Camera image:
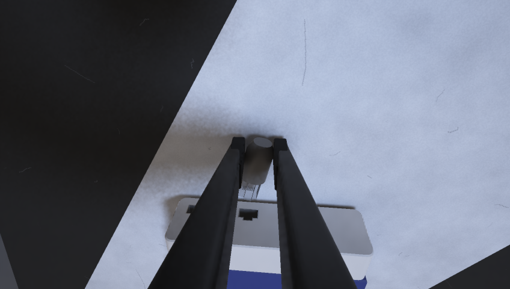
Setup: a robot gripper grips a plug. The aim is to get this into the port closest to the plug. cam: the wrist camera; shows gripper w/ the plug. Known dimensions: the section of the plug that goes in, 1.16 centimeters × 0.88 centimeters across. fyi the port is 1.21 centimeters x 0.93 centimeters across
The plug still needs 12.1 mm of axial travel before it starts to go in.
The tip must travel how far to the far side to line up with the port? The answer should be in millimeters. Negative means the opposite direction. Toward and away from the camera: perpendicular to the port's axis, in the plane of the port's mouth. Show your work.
Tip at (247, 194), port at (248, 213)
Gap along the axis ≈ 12.1 mm
Pushed straight in, it lands at (247, 207)
Its miss has a component of 5.4 px to the far side
Scale that way ≈ 1.1 px/mm
Offset = 5.4 / 1.1 = 4.9 mm
Answer: -4.9

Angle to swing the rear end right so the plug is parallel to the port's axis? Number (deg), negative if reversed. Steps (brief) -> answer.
Tip at (247, 194)
30 mm back along its center line: (258, 158)
If it were straight, that would be at (248, 156)
The difference has a component of 10.0 px right
At about 1.68 px/mm, that's 10.0 / 1.68 = 6.0 mm
Its rear end leans asin(6.0 / 30) = 12° that way, so its tip points left
Answer: -12

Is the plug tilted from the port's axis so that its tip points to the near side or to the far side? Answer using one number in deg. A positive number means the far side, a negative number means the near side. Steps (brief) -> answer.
Tip at (247, 194)
30 mm back along its center line: (258, 158)
If it were straight, that would be at (248, 156)
The difference has a component of 0.7 px to the near side
At about 0.97 px/mm, that's 0.7 / 0.97 = 0.7 mm
Its rear end leans asin(0.7 / 30) = 1° that way, so its tip points to the far side
Answer: +1

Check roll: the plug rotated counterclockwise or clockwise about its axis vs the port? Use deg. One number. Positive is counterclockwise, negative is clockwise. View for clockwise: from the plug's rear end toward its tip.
+2

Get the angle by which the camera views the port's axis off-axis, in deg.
44

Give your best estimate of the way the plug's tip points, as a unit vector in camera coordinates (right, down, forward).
[-0.22, 0.81, 0.54]

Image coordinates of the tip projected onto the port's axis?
(248, 199)
